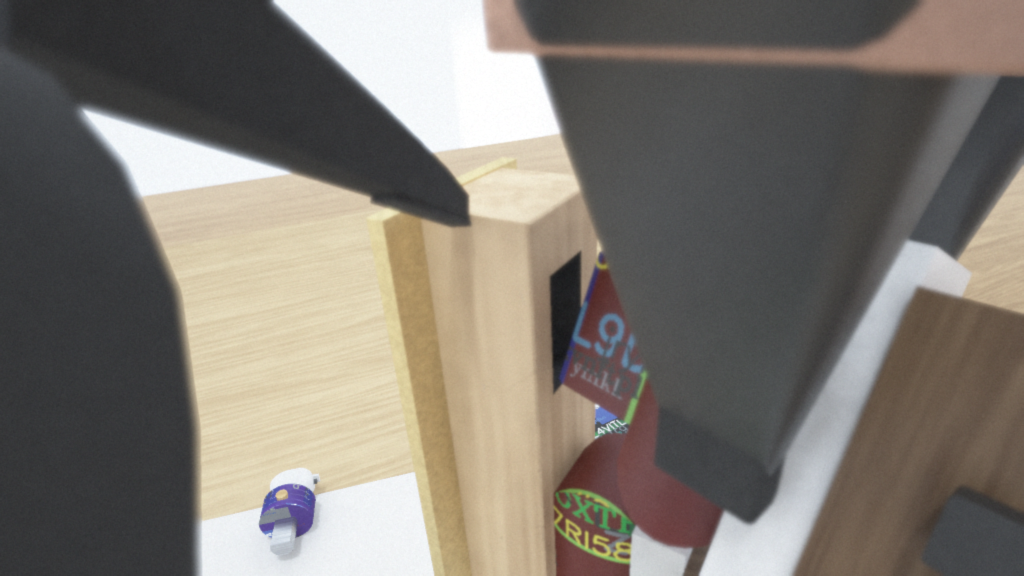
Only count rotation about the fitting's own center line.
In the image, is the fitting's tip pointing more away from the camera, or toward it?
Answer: away
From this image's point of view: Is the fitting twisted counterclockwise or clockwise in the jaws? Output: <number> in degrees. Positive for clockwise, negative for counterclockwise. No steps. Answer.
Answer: 25.2
